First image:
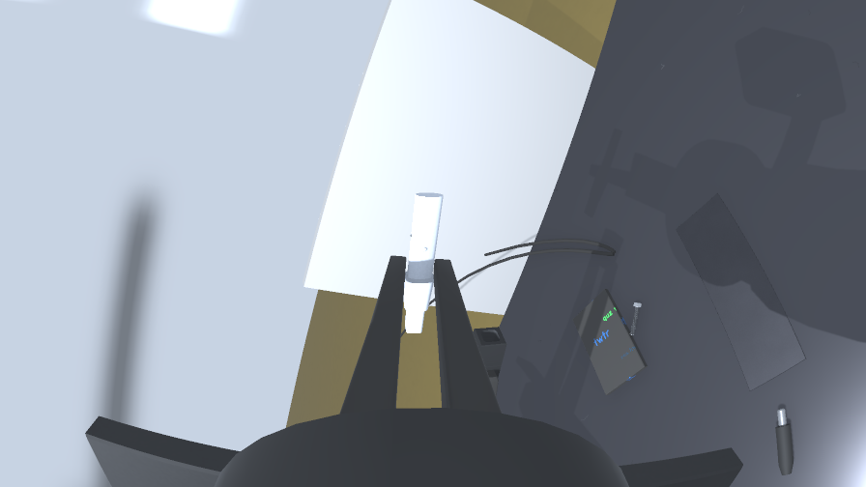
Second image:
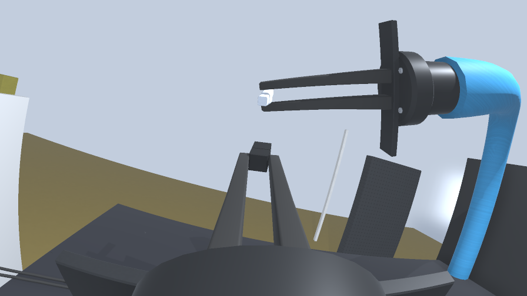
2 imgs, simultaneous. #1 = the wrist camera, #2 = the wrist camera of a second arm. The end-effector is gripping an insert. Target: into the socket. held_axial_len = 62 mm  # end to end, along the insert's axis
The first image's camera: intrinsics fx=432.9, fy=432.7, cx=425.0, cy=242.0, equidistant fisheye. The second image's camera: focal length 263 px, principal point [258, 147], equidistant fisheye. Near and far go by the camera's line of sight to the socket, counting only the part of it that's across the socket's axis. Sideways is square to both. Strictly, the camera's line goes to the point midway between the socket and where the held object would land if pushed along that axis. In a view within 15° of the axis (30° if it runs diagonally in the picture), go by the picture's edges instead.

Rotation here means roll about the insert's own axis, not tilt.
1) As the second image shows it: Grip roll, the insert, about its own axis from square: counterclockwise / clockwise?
clockwise
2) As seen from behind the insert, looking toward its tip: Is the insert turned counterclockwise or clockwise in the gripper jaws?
counterclockwise
